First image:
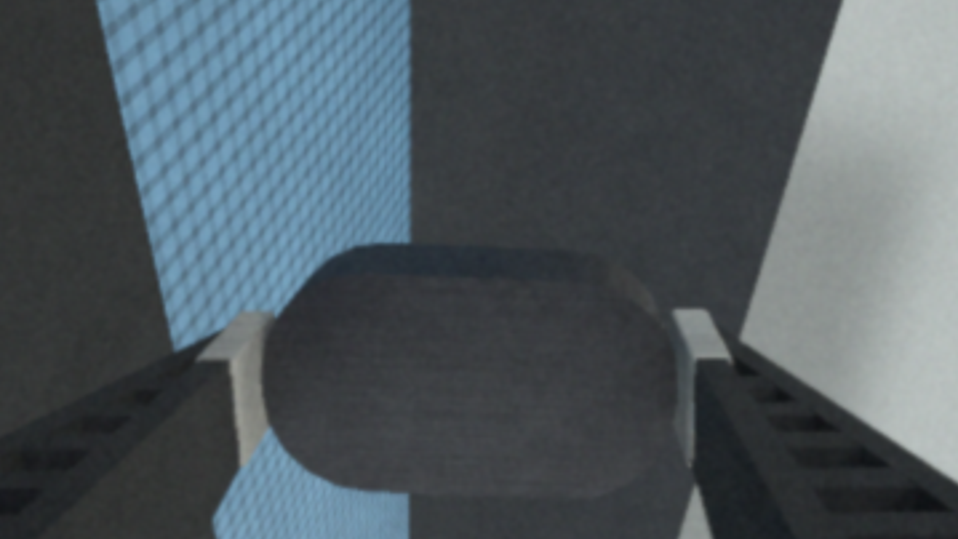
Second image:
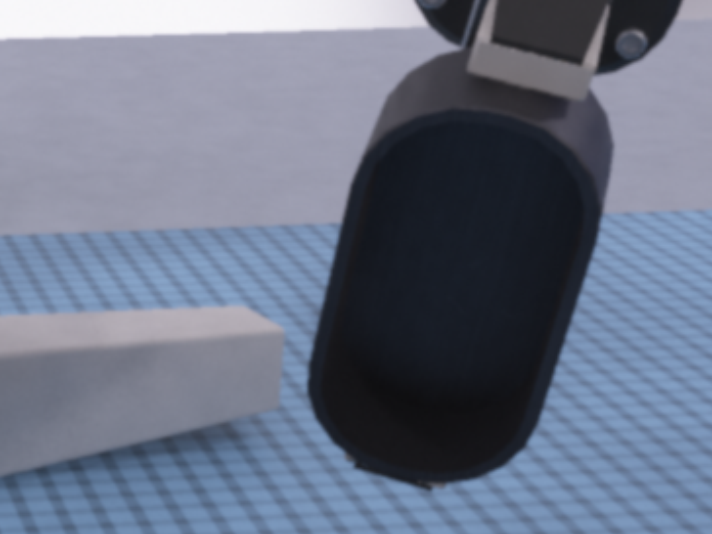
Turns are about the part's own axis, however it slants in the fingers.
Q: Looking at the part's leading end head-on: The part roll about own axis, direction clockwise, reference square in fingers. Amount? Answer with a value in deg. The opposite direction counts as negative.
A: -3
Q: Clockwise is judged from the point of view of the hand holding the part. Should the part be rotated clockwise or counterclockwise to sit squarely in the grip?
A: counterclockwise
